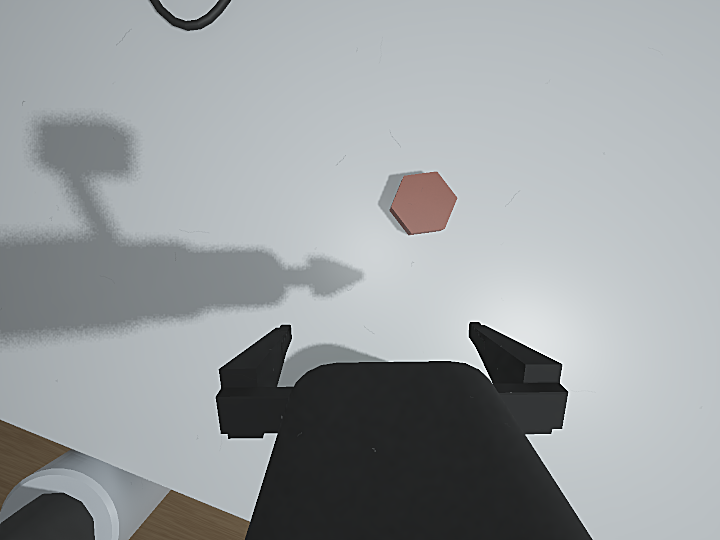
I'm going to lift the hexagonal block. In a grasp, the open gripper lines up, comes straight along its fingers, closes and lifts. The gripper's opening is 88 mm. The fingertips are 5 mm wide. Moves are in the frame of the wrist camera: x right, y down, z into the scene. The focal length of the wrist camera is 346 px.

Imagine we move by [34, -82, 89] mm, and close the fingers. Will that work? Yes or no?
Yes

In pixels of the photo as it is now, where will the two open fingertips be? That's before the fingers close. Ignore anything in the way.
[360, 202] and [477, 200]

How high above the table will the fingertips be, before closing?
12 mm

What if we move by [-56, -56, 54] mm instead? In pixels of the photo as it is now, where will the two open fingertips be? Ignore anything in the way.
[222, 230] and [357, 229]

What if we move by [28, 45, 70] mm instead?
[350, 378] and [476, 376]
